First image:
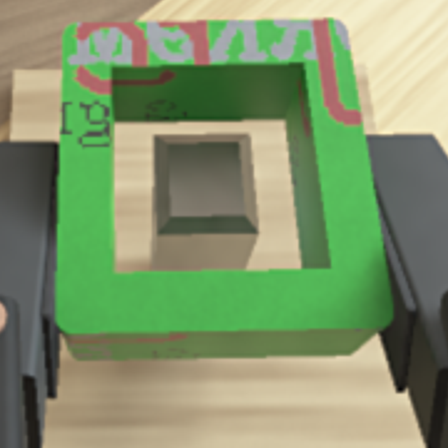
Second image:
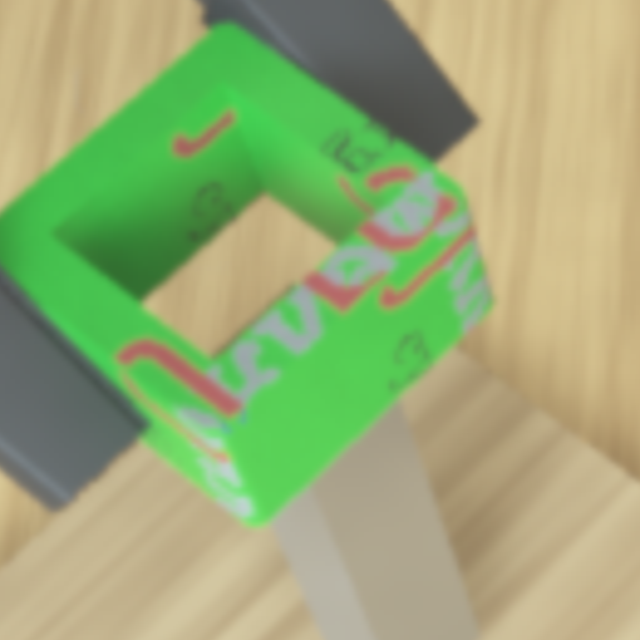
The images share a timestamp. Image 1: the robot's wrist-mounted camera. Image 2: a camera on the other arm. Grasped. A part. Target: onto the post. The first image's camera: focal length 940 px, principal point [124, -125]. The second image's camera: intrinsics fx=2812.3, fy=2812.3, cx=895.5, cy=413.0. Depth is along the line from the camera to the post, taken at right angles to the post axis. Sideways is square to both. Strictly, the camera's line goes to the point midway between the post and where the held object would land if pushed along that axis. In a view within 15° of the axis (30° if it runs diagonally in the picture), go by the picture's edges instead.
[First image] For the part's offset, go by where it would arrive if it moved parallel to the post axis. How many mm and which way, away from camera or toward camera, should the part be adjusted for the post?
3.9 mm away from the camera.
